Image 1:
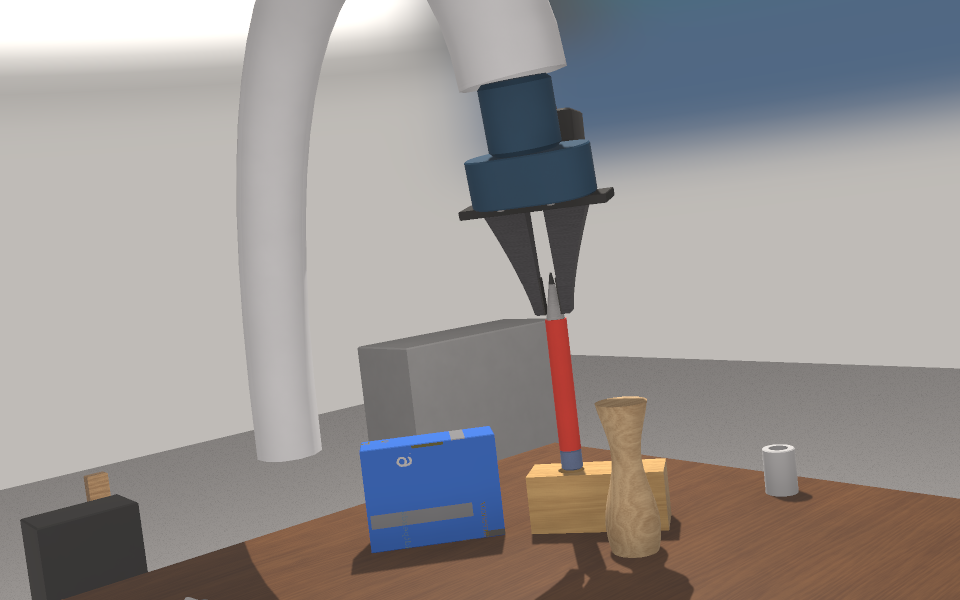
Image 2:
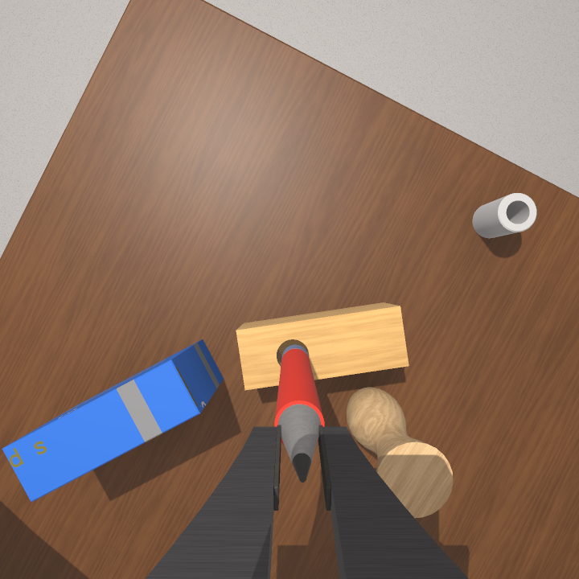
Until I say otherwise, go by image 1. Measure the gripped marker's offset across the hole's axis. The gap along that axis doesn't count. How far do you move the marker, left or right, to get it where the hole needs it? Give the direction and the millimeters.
1 mm left

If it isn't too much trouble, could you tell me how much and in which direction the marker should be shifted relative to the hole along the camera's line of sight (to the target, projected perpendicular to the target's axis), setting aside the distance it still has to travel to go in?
1 mm away from the camera

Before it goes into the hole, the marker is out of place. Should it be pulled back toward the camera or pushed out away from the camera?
Pushed out

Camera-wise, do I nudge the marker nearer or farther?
farther
